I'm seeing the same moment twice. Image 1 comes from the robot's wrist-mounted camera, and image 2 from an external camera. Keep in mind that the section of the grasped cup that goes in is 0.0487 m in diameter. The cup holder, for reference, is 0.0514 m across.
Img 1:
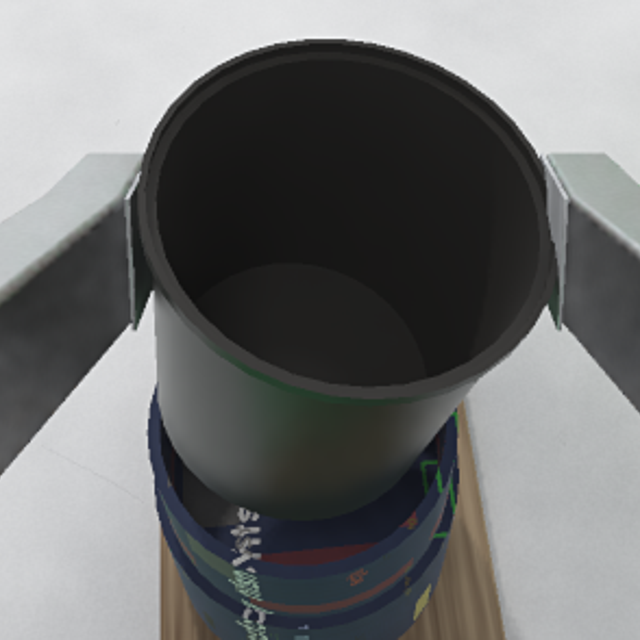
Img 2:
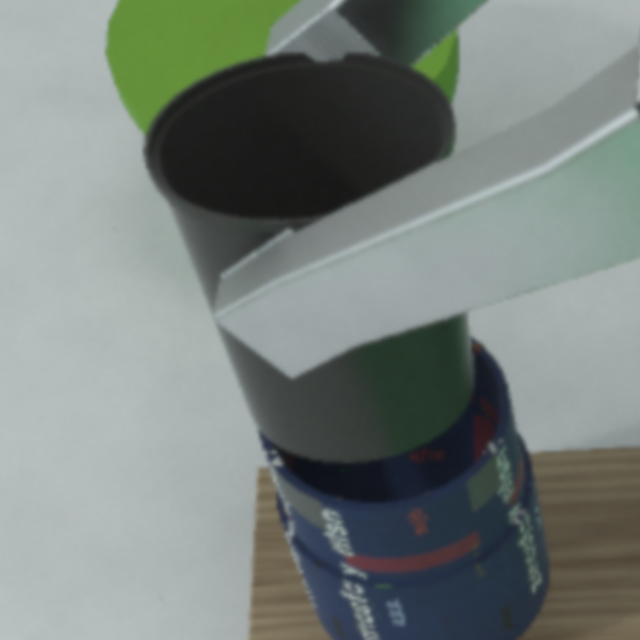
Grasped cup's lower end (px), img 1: [297, 381]
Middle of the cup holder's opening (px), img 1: [303, 416]
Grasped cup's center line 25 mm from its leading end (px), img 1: [318, 312]
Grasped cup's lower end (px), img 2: [361, 387]
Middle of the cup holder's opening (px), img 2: [384, 409]
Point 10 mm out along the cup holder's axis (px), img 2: [375, 377]
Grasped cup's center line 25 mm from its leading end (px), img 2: [337, 285]
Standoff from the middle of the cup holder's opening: 7.9 mm
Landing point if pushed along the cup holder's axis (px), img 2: [369, 412]
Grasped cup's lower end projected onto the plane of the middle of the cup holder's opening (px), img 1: [298, 399]
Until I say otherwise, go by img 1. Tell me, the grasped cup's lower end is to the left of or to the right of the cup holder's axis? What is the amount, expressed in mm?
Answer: Left, 0.6 mm
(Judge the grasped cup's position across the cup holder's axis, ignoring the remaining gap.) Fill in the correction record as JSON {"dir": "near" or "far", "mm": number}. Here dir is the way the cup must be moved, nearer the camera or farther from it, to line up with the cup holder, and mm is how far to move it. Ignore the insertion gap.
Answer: {"dir": "near", "mm": 3.4}
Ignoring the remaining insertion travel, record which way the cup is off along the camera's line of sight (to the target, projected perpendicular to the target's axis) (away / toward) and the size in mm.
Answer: Away, 3.4 mm
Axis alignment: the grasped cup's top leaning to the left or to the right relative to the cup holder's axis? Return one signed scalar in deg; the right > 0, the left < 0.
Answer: 9.8
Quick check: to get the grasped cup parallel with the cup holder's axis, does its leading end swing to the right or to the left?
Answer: Right
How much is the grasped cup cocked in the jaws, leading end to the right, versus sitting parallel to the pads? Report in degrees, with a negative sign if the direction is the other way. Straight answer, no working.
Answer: -9.8
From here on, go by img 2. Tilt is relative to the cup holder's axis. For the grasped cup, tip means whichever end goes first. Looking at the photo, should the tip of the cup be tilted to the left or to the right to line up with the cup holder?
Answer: To the right.
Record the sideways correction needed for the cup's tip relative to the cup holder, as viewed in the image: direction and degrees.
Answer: Right, 2.2°
